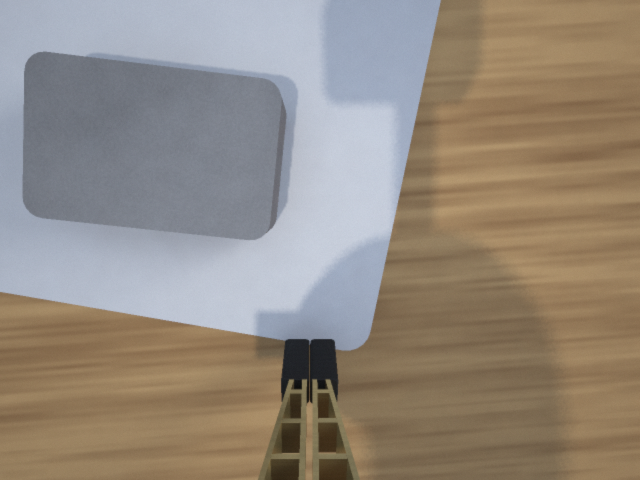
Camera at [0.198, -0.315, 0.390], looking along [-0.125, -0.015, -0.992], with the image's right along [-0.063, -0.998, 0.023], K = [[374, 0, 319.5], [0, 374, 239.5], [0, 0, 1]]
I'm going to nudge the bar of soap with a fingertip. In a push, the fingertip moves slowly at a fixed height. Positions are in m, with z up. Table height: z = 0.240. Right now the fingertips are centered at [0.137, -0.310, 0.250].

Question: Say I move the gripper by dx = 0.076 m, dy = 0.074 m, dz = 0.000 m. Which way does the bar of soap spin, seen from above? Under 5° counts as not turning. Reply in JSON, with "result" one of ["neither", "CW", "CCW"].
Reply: {"result": "CW"}
